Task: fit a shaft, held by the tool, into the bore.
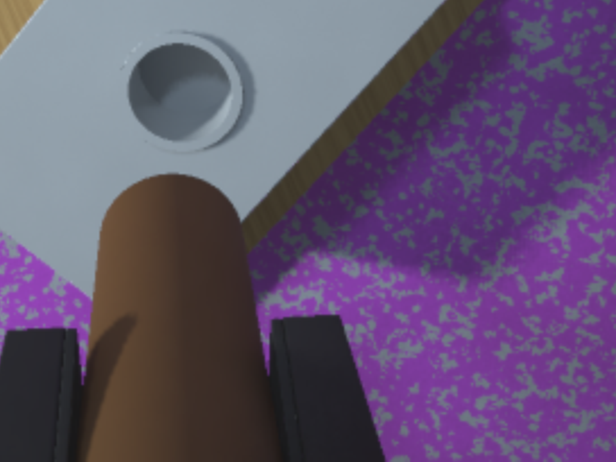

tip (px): (171, 240)
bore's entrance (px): (179, 93)
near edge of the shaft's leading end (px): (186, 174)
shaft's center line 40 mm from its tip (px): (178, 443)
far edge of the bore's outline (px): (168, 140)
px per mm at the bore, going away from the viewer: 4.4
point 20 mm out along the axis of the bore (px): (168, 134)
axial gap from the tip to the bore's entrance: 57.0 mm
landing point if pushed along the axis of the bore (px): (202, 92)

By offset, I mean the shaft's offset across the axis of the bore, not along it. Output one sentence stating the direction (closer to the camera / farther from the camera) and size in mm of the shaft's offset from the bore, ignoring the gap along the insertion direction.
The shaft is 1.5 mm closer to the camera.

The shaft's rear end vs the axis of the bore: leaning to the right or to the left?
right

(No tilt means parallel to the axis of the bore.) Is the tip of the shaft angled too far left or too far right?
Too far left
